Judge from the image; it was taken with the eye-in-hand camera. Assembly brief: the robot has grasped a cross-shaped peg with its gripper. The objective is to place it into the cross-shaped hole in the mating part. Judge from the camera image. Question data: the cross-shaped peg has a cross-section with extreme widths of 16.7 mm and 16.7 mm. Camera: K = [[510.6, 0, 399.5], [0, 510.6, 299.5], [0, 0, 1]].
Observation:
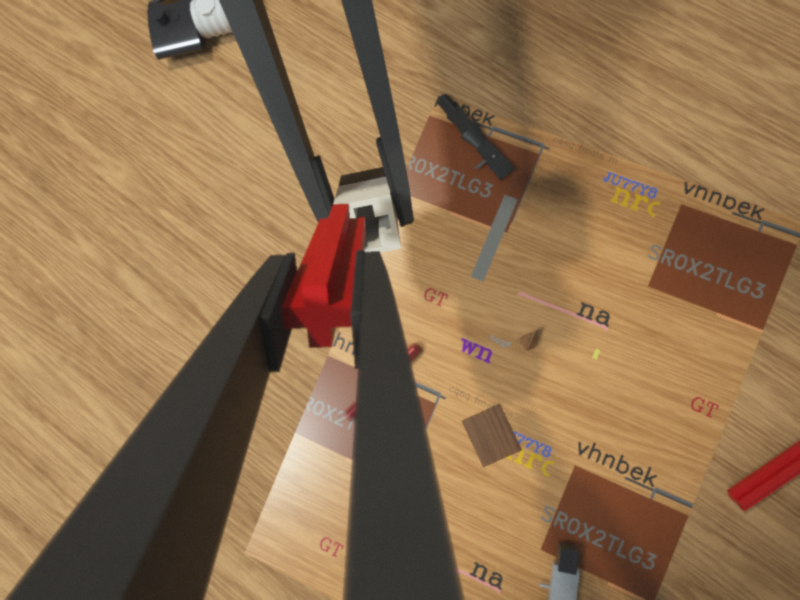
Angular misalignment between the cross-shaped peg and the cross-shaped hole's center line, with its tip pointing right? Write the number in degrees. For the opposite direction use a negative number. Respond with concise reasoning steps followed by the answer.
Tip at (342, 225)
50 mm back along its center line: (328, 276)
If it were straight, that would be at (332, 282)
The difference has a component of 4.7 px left
At about 3.53 px/mm, that's 4.7 / 3.53 = 1.3 mm
Its tail end leans asin(1.3 / 50) = 1° that way, so its tip points right
Final answer: 1

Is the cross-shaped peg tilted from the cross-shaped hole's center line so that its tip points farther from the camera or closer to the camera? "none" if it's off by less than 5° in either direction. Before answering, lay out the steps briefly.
Tip at (342, 225)
50 mm back along its center line: (328, 276)
If it were straight, that would be at (332, 282)
The difference has a component of 5.1 px closer to the camera
At about 3.17 px/mm, that's 5.1 / 3.17 = 1.6 mm
Its tail end leans asin(1.6 / 50) = 2° that way, so its tip points farther from the camera
Final answer: none

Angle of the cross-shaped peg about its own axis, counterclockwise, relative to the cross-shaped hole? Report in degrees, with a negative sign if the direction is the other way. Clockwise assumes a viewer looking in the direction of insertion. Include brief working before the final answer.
Across its tip, its midline runs from (320, 226) to (365, 225)
Matched to the cross-shaped hole, that would run from (321, 229) to (364, 221)
So it's rolled about 10° clockwise
Final answer: -10

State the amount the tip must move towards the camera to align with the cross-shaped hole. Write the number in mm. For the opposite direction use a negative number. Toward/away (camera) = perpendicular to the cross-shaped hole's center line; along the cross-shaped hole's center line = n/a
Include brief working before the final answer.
Tip at (342, 225), cross-shaped hole at (367, 227)
Gap along the axis ≈ 22.1 mm
Pushed straight in, it lands at (346, 208)
Its miss has a component of 16.9 px closer to the camera
Scale that way ≈ 2.31 px/mm
Offset = 16.9 / 2.31 = 7.3 mm
Final answer: -7.3

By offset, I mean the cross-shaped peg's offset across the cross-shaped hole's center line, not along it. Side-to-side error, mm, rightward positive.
-9.8 mm

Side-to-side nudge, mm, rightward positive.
9.8 mm
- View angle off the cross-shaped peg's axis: 18°
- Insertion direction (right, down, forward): [-0.04, -0.46, 0.89]
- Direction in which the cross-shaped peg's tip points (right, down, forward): [-0.02, -0.42, 0.91]
